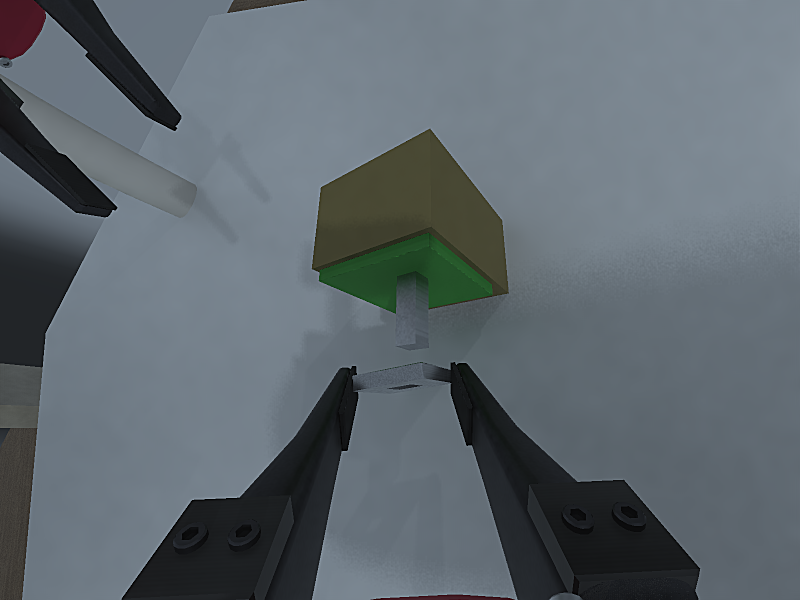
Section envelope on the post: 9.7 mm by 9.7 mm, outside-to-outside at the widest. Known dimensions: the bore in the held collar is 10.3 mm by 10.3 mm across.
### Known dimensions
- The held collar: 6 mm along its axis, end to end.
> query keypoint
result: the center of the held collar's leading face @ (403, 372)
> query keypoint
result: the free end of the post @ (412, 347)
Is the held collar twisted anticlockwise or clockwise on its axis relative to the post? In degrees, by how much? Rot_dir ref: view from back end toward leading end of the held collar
9° clockwise
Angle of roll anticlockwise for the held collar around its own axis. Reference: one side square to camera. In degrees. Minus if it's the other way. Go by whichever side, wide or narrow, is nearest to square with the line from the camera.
26
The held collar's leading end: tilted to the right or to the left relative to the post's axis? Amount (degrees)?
7° left
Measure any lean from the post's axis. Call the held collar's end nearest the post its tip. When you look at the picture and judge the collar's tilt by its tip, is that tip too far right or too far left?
The tip is too far left.
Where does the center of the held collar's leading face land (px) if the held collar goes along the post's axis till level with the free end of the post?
(403, 345)
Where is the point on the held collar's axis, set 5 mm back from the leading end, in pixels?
(404, 385)
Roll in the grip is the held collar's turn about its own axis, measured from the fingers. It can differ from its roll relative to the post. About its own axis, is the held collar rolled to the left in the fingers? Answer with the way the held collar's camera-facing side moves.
Yes
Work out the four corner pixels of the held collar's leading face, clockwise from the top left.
(350, 376), (422, 361), (451, 369), (389, 380)
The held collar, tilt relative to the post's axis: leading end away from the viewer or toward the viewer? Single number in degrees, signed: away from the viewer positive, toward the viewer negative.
0
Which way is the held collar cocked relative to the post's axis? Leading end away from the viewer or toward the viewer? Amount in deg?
0°
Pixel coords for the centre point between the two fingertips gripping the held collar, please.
(404, 379)
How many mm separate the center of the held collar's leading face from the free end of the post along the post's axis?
10.6 mm
